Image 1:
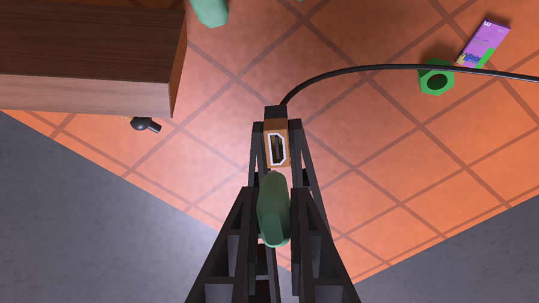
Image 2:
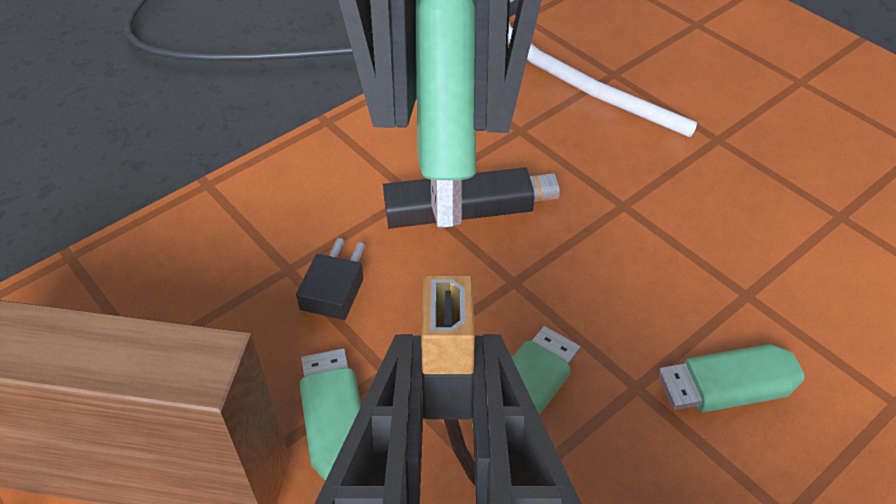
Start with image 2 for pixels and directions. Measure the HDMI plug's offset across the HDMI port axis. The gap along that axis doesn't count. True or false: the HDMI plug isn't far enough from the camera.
True
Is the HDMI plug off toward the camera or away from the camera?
toward the camera
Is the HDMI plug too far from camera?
No
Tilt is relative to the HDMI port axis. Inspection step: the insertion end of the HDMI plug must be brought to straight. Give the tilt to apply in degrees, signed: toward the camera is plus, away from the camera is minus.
-17°
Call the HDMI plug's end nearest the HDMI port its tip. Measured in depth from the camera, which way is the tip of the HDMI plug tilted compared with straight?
Toward the camera
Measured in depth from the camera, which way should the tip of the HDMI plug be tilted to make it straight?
Away from the camera
